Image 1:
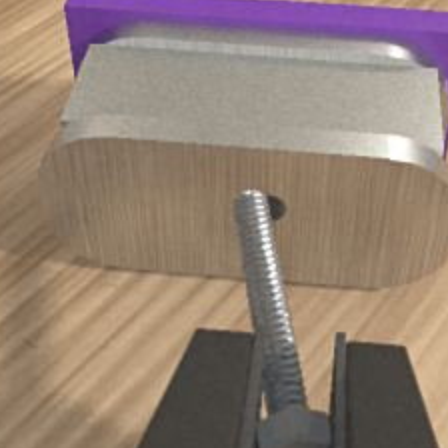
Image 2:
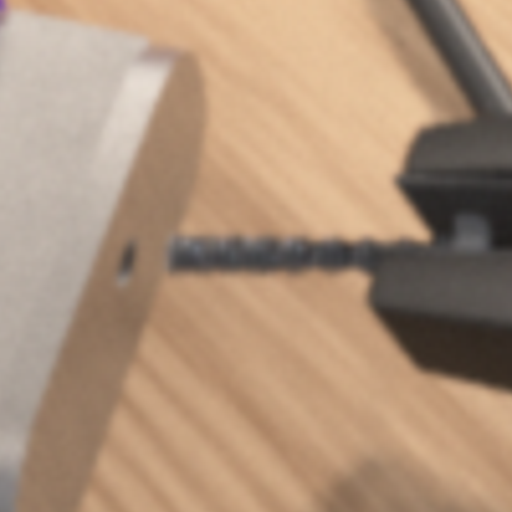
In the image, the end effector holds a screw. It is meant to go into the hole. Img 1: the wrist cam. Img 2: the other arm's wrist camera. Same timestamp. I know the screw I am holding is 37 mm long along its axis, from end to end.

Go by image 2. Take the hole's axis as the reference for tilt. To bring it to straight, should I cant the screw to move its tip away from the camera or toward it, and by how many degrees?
Tip away from the camera, 5.7°

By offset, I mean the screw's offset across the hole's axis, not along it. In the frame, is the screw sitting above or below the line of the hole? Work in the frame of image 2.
Above

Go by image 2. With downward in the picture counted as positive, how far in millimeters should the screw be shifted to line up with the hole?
+1.9 mm

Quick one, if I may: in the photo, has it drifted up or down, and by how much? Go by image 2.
Up, 1.9 mm

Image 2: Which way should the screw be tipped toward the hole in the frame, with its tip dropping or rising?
rising

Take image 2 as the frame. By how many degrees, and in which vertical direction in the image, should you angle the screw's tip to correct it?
12.6° up

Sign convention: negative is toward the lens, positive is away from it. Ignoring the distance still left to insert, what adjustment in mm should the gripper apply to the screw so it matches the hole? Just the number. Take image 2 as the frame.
9.5

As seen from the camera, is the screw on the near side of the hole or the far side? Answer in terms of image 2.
near

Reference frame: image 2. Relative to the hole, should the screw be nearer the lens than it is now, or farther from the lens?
Farther
